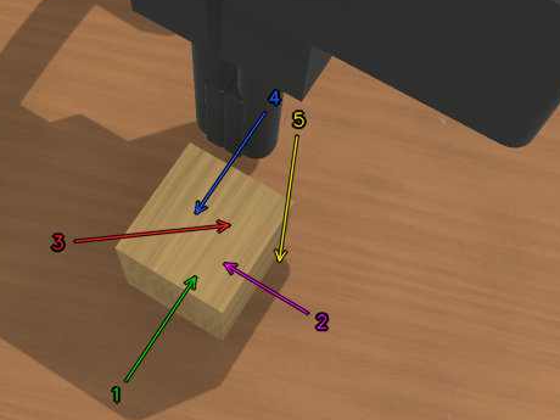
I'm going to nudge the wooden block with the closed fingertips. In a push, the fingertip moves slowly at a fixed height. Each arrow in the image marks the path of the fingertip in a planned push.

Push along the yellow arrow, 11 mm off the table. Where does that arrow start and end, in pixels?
From (297, 136) to (279, 260)

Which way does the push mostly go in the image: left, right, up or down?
down

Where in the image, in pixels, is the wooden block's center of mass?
(206, 244)

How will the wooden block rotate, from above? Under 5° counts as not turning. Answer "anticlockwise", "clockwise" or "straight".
clockwise
